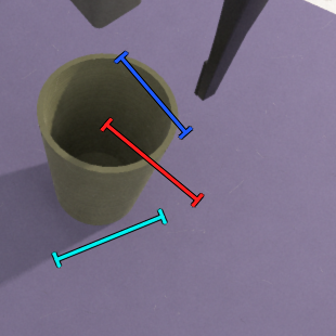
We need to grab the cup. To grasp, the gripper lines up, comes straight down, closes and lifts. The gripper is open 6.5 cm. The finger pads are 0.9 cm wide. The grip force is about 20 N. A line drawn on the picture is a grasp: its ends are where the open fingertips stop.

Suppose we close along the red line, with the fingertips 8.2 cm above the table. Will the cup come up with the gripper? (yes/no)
yes
